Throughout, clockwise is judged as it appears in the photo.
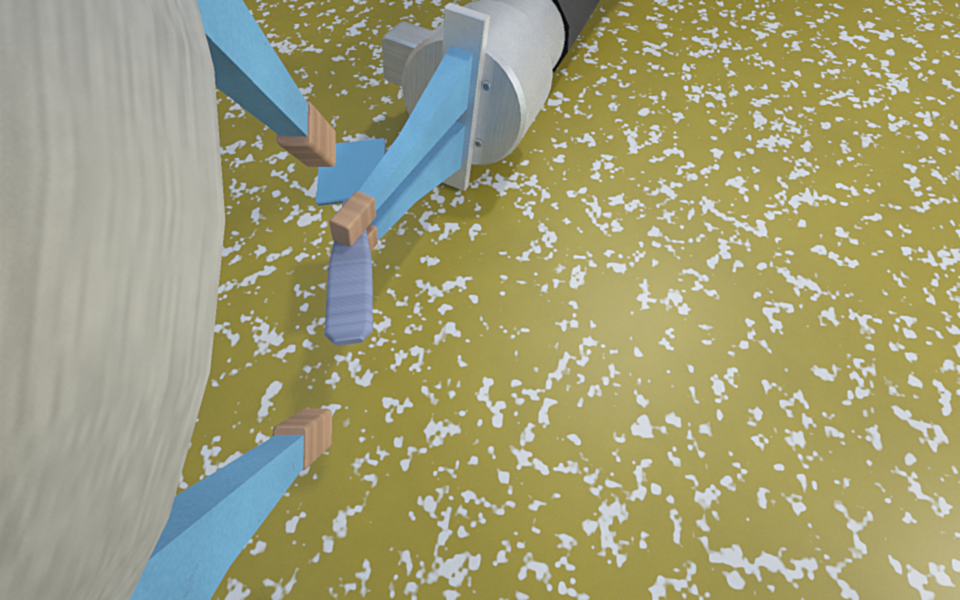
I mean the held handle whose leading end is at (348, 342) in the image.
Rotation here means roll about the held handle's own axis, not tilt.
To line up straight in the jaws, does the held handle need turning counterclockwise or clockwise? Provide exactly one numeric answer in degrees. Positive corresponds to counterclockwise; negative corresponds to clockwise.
-8.7
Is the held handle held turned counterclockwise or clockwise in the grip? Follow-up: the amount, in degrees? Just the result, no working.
counterclockwise, 8.7°
